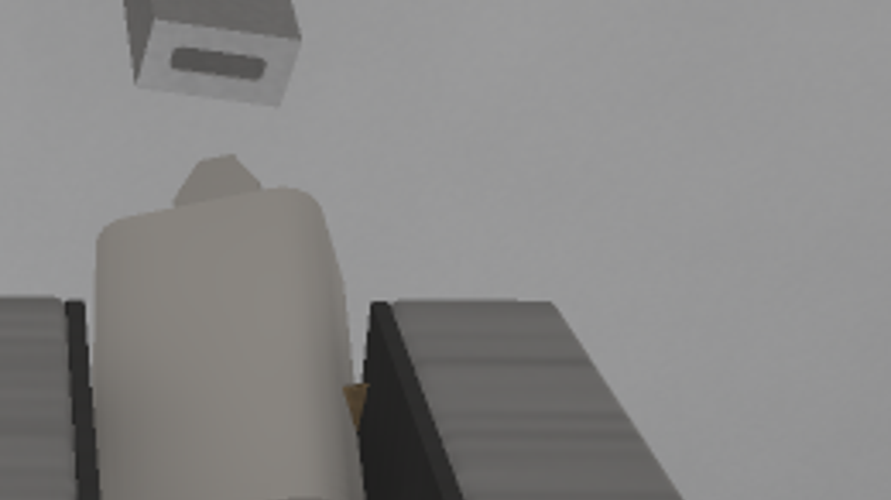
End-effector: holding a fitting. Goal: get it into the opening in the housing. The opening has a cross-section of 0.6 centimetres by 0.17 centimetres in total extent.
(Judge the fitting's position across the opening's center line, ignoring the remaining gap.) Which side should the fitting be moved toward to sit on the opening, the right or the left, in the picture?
right

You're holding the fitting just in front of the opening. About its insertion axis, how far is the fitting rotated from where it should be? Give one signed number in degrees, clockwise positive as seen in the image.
-29°

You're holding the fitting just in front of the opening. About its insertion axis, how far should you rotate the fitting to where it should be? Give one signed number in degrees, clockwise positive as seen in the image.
+29°

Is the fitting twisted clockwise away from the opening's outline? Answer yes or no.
No

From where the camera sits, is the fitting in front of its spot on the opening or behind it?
behind

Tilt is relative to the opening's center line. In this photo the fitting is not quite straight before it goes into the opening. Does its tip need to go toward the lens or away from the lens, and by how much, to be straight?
Away from the lens, 5°

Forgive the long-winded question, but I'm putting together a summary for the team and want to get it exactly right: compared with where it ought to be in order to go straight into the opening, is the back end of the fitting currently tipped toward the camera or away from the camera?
Away

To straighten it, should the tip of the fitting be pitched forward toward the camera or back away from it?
The tip should be pitched back away from the camera.

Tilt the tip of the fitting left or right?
Left
